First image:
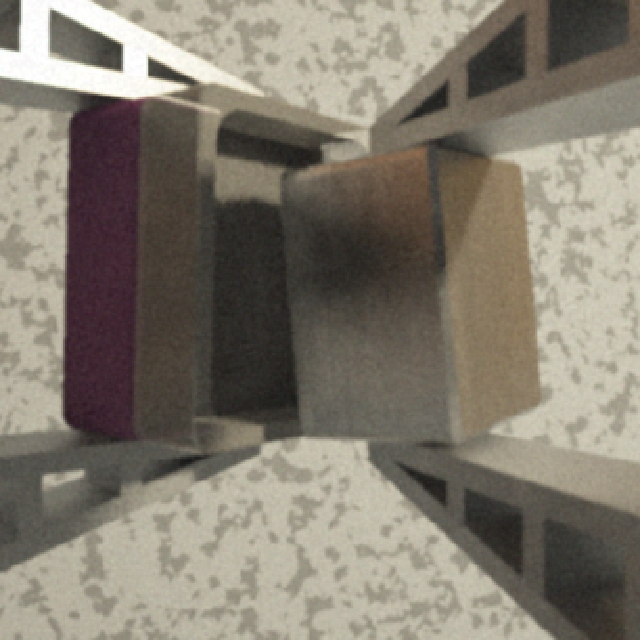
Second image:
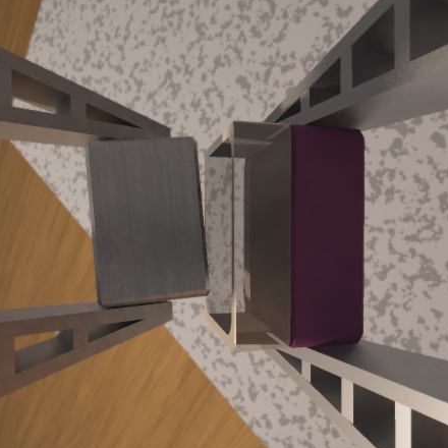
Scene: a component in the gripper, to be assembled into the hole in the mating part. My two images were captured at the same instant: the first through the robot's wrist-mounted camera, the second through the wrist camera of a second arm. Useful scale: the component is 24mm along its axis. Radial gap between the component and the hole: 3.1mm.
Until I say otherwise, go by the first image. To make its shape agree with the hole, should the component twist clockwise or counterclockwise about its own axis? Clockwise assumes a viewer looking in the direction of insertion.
clockwise

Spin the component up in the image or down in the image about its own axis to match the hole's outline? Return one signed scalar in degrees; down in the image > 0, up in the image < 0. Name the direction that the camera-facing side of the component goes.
-4

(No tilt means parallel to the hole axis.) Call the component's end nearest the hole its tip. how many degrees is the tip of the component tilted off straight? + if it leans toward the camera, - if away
+4°

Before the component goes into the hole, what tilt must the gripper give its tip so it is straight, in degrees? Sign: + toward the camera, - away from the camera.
-4°

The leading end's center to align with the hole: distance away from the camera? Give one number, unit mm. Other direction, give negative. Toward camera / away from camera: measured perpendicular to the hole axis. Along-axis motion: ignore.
-5.7

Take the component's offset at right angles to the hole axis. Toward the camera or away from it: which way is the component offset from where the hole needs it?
Away

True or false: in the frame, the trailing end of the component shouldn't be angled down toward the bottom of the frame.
False

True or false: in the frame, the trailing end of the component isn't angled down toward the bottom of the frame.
True

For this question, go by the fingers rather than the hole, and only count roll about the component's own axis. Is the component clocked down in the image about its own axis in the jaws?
yes
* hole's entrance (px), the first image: [301, 273]
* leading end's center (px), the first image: [344, 300]
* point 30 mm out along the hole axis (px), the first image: [485, 272]
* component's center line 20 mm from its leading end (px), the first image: [466, 290]
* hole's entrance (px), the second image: [216, 236]
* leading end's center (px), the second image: [199, 220]
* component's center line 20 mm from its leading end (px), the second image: [117, 226]
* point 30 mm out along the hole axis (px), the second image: [85, 236]
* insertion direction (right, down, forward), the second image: [0.96, 0.00, 0.27]
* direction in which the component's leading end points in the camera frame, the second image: [0.97, -0.09, 0.21]
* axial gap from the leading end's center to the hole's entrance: 3.5 mm
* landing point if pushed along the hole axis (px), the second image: [212, 220]
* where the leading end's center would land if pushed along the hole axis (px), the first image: [326, 300]

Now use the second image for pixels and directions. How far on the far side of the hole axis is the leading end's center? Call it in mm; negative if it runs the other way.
+5.8
